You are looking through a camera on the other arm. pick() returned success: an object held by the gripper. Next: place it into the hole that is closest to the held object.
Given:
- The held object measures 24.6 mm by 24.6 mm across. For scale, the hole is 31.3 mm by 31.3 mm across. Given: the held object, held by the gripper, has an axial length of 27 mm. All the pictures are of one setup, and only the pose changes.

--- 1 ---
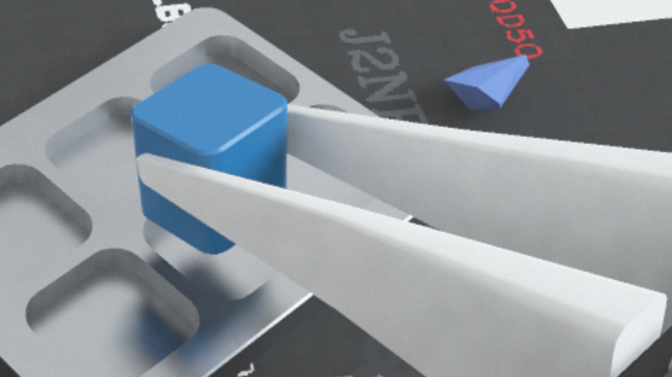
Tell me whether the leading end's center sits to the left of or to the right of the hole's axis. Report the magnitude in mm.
3.5 mm left

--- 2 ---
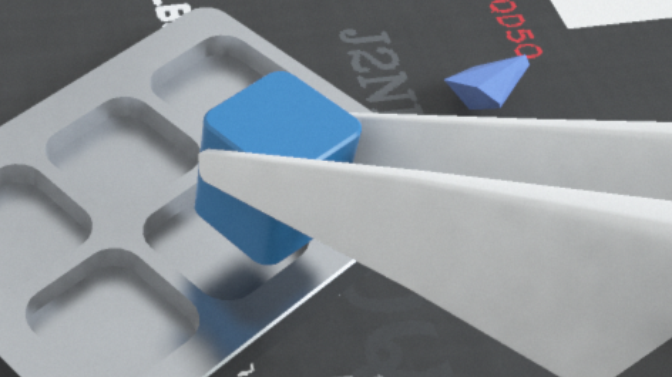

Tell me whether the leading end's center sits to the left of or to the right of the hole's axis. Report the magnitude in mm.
7.9 mm right

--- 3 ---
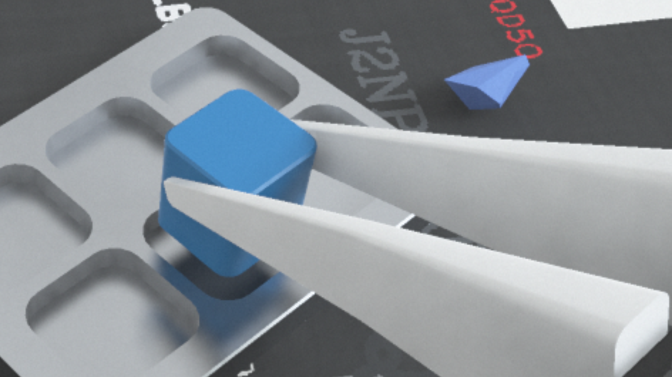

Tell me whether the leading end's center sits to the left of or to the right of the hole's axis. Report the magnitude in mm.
0.0 mm

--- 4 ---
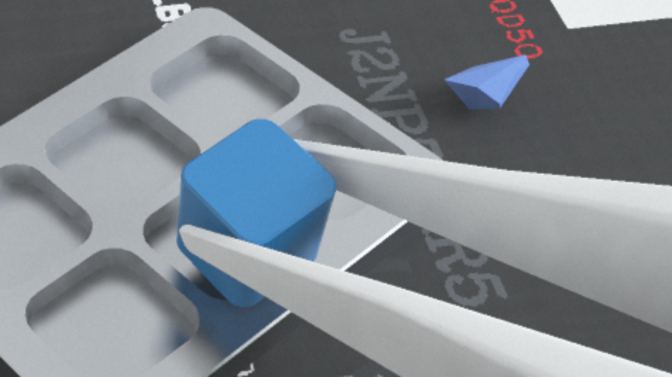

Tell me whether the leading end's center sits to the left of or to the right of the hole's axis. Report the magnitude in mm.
5.1 mm right

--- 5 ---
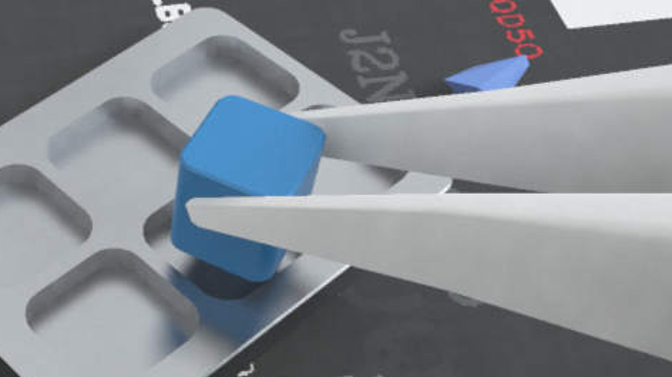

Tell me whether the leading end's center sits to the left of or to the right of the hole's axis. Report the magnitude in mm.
2.5 mm right

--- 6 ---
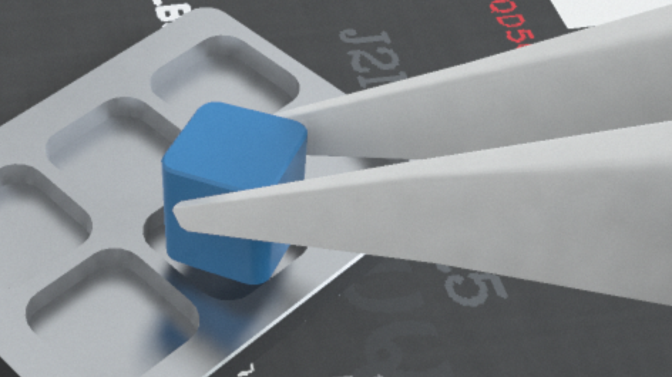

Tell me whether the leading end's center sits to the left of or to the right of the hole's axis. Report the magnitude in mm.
1.9 mm right

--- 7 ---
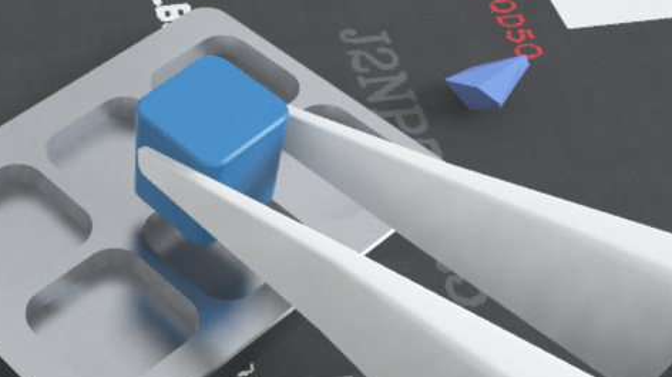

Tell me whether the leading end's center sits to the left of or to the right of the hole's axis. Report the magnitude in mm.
6.3 mm left

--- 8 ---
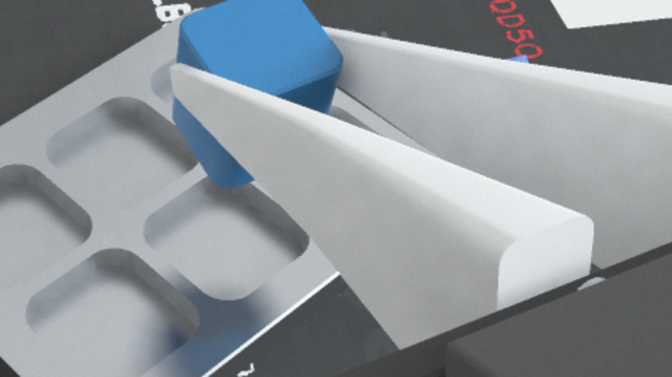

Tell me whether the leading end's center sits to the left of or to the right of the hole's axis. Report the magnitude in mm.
0.4 mm right
